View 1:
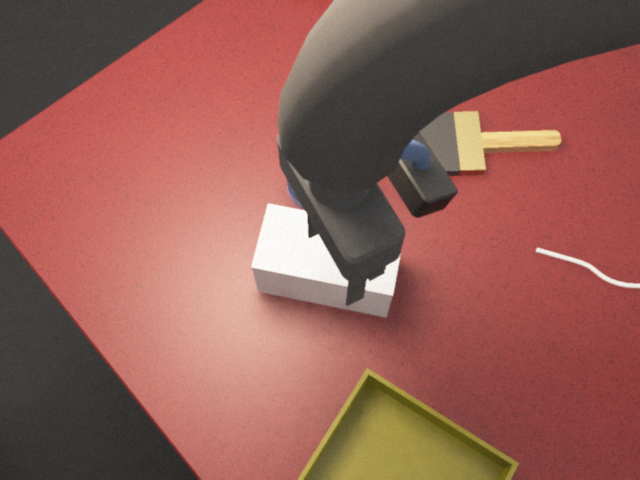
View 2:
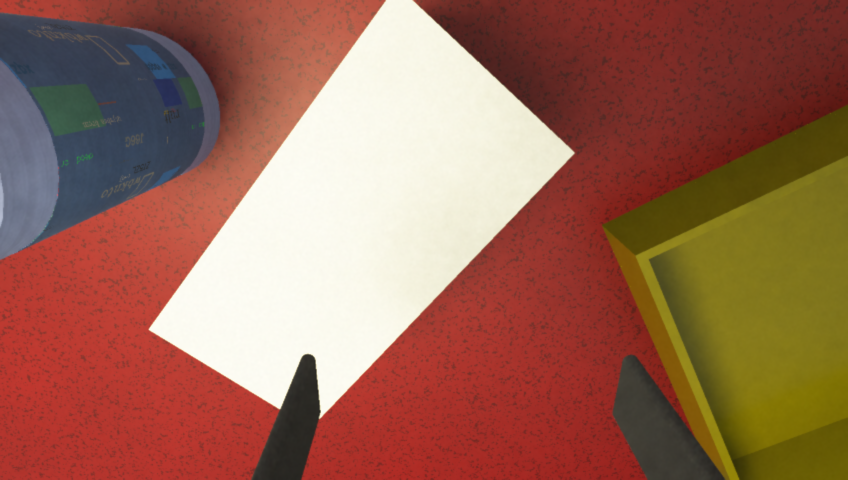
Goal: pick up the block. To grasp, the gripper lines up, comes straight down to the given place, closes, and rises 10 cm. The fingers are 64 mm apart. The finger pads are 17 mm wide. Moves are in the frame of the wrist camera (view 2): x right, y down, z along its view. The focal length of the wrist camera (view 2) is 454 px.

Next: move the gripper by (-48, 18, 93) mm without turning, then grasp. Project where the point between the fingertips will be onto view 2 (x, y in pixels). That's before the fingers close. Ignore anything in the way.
(331, 357)

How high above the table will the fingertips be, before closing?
39 mm

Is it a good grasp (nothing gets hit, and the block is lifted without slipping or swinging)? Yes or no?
No

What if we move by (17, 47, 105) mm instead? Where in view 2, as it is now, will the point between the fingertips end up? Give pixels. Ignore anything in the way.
(484, 415)

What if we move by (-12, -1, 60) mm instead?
(417, 327)

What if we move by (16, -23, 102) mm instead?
(481, 257)

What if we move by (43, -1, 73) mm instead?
(563, 319)
